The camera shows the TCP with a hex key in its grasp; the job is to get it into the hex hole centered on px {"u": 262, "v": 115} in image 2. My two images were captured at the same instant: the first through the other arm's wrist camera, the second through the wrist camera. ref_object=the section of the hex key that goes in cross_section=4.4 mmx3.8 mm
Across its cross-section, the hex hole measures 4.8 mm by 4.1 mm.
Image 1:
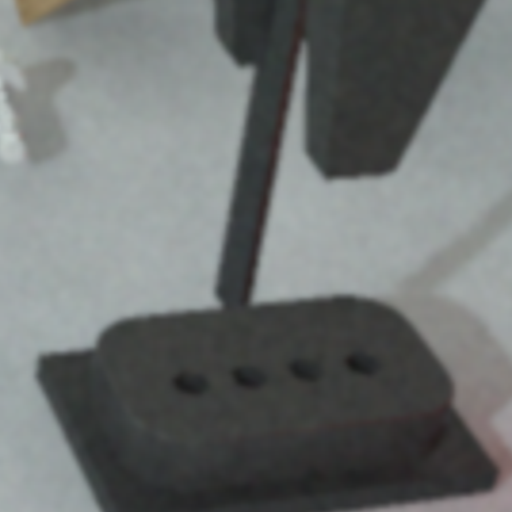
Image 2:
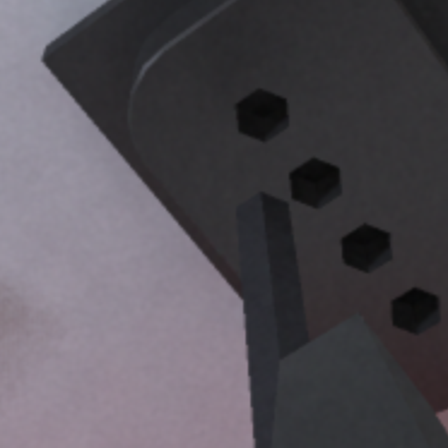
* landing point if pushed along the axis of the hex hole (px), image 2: (260, 146)
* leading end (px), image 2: (263, 217)
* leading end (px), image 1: (232, 299)
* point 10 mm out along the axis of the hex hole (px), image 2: (264, 165)

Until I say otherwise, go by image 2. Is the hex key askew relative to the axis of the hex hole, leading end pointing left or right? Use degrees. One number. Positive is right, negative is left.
-2

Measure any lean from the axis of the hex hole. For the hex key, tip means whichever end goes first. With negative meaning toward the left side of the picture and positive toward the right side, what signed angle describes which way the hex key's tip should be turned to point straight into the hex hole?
+2°
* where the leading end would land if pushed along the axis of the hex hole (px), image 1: (213, 390)
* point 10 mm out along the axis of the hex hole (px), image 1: (204, 315)
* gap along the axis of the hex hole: 13 mm
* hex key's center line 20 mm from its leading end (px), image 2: (278, 350)
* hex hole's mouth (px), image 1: (191, 383)
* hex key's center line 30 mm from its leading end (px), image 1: (277, 60)
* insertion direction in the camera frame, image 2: [0.03, -0.47, 0.88]

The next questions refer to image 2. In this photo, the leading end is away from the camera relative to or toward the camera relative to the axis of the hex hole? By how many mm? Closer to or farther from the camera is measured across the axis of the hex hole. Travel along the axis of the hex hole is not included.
away, 3 mm

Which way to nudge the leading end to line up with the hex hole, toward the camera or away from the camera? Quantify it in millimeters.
toward, 3 mm

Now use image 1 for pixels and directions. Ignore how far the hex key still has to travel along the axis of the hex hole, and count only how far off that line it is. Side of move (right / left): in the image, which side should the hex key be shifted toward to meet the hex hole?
Left

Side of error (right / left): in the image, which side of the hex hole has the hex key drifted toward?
Right
